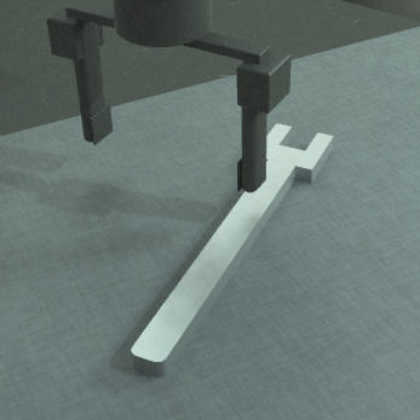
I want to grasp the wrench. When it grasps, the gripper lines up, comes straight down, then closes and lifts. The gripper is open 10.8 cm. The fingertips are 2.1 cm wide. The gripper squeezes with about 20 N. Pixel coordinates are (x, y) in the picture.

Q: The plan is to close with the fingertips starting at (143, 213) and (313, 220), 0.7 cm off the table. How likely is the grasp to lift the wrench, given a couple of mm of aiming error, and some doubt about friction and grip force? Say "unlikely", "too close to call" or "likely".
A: too close to call
